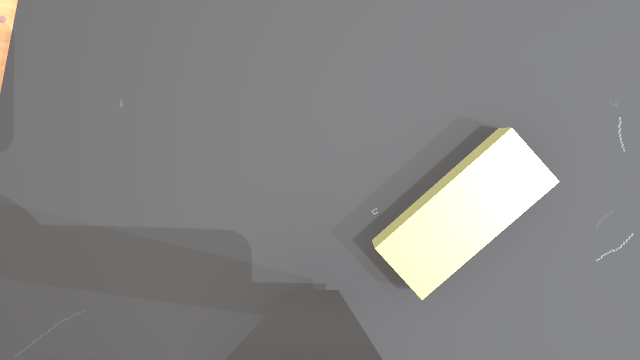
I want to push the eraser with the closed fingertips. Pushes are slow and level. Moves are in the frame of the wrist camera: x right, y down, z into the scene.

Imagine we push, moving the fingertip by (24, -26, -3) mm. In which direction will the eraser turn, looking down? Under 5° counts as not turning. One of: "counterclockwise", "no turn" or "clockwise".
clockwise
